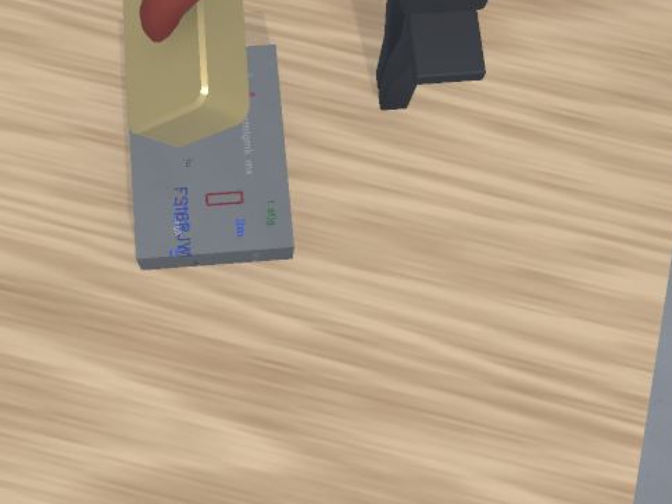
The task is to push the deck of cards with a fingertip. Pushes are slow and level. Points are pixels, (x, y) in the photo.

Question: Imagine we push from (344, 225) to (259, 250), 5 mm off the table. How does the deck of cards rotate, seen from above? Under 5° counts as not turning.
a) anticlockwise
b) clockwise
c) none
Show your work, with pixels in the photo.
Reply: In the photo, it goes mostly left.
The center of mass is at (208, 156). Projected to the push's height, it's at (209, 160).
The push's line passes below the center of mass.
Pushing left, below the center of mass, turns it clockwise.
Answer: b
